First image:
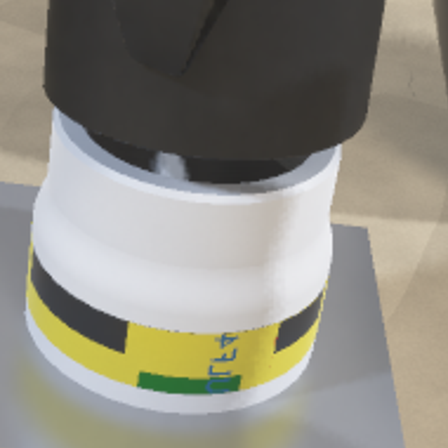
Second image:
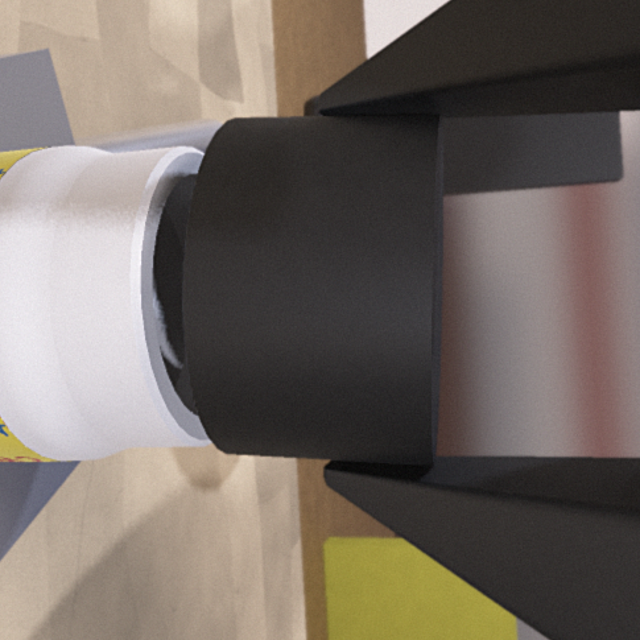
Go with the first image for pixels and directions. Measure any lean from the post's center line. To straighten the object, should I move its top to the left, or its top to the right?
Top to the right
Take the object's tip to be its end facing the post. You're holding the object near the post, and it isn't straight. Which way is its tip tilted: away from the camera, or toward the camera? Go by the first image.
toward
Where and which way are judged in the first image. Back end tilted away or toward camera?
away
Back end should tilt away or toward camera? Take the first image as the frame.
toward
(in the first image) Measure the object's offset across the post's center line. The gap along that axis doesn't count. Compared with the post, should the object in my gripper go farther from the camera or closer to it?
It should go farther from the camera.
